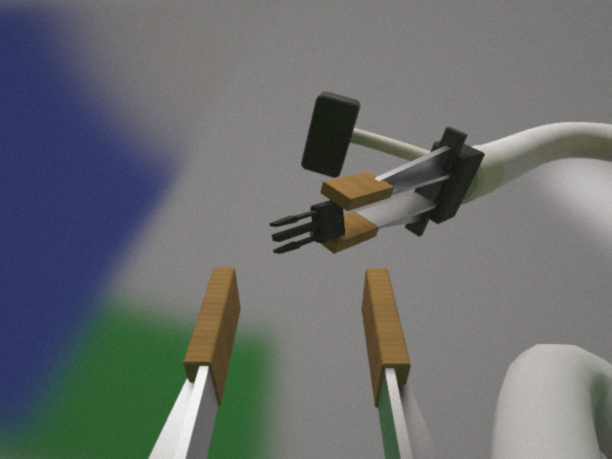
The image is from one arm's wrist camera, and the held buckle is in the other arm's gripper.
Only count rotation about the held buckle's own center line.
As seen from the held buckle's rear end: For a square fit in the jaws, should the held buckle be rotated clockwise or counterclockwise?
Counterclockwise
